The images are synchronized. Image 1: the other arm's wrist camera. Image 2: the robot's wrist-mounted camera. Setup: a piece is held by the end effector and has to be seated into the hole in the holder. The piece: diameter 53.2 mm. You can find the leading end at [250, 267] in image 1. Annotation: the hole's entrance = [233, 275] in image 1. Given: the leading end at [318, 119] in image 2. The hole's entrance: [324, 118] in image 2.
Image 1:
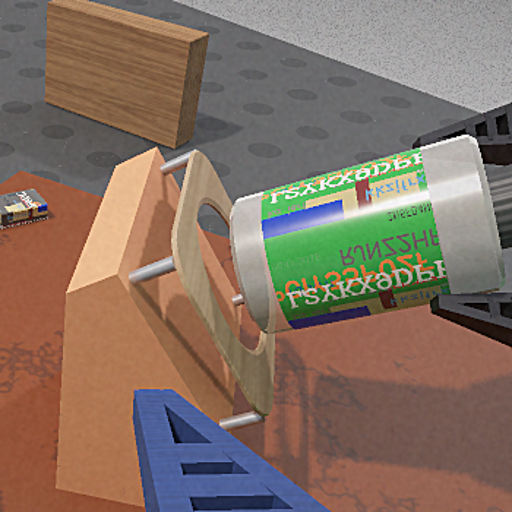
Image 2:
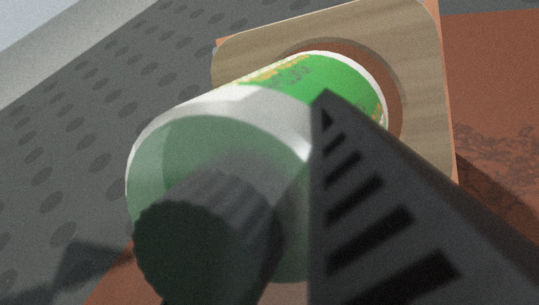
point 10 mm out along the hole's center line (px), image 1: [257, 266]
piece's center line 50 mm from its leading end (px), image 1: [390, 234]
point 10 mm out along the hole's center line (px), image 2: [319, 123]
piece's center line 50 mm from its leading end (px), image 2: [274, 170]
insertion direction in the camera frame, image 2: [0.35, -0.26, 0.90]
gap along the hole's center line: 7.5 mm
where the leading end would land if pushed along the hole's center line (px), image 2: [322, 116]
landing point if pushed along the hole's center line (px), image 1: [232, 274]

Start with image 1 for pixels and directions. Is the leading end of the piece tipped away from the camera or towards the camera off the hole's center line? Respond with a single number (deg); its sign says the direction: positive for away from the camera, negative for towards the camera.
-1

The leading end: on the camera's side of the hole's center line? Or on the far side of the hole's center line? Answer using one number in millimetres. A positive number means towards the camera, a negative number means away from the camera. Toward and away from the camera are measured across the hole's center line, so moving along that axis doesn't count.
1.3

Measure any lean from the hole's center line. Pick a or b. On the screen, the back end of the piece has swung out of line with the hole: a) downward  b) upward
a

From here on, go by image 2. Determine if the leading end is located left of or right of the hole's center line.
left

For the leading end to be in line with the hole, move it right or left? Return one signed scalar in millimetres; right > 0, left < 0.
1.0

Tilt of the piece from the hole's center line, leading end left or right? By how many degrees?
right, 1 degree
